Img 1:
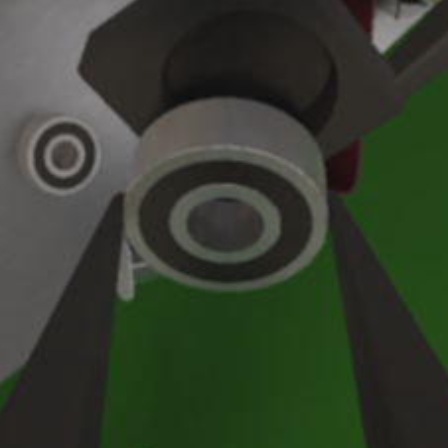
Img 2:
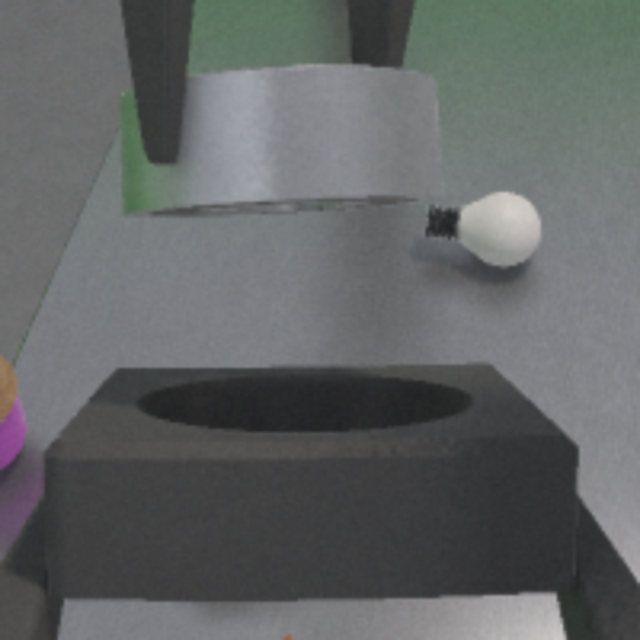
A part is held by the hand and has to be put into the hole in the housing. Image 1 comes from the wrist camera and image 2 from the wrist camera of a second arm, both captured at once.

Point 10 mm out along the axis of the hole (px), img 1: (250, 112)
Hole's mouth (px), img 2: (305, 400)

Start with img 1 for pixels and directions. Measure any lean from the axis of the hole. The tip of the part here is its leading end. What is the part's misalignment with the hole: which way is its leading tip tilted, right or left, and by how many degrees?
Right, 2 degrees
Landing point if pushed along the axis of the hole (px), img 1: (228, 115)
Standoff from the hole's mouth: 25 mm
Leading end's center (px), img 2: (283, 207)

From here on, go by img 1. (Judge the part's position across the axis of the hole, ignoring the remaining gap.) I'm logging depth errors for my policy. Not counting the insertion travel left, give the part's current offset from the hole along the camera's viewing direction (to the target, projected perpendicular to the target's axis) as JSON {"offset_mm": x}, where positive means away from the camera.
{"offset_mm": 7}

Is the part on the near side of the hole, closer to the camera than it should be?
No
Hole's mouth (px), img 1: (249, 90)
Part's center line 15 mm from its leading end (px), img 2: (277, 97)
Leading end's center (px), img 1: (227, 175)
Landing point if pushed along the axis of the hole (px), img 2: (285, 389)

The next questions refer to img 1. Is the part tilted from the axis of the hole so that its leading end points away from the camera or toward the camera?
Toward

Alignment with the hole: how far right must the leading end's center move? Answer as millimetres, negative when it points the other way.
5

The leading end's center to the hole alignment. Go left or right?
Right
